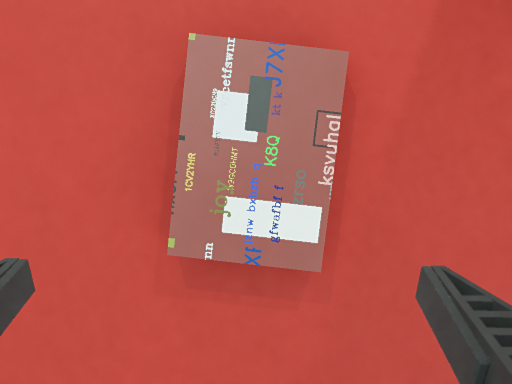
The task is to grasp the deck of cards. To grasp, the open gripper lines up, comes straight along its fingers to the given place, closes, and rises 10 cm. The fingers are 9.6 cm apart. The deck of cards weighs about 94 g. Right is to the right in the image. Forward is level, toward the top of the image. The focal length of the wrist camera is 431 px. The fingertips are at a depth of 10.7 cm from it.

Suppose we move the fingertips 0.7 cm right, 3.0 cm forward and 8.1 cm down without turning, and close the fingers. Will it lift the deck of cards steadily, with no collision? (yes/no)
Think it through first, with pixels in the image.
Open fingertips: (144, 155) and (366, 159)
Their height above the table: 1.5 cm
Way in: clear.
The fingers overlap it by 0.6 cm from their tips.
Width at the pads: 6.7 cm
Once gripped, the pads press on it about 5° from head-on.
Weight: about 94 g
Center of mass: (256, 155)
The pads can hold that.
Answer: yes
